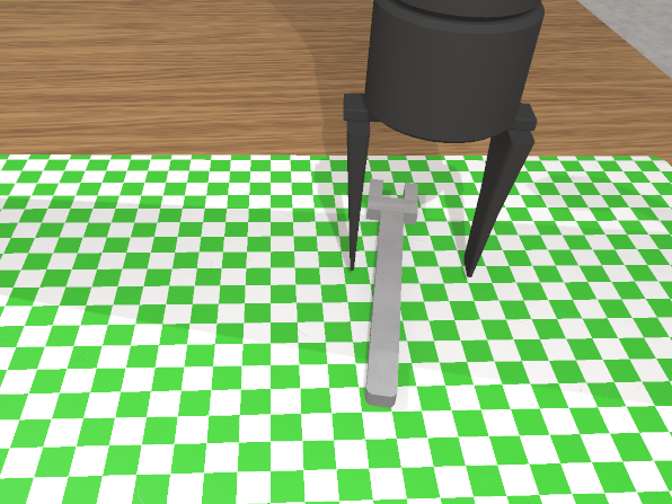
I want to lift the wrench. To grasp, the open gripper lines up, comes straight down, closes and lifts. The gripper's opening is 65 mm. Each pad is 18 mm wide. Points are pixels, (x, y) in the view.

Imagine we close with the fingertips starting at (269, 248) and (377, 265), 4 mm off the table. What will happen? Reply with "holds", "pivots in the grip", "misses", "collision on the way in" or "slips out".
collision on the way in
